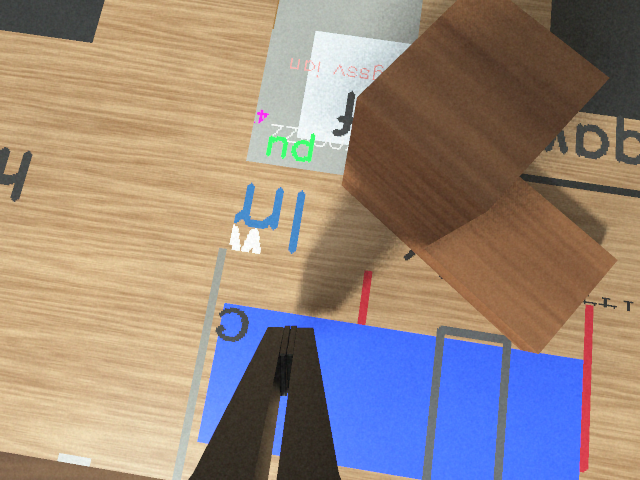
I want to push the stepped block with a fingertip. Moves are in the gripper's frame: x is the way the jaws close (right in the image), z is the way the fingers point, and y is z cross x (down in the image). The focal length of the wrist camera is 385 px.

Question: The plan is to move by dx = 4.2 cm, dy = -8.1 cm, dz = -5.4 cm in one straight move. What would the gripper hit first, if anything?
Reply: Nothing

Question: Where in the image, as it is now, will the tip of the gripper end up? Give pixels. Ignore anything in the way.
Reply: (530, 59)
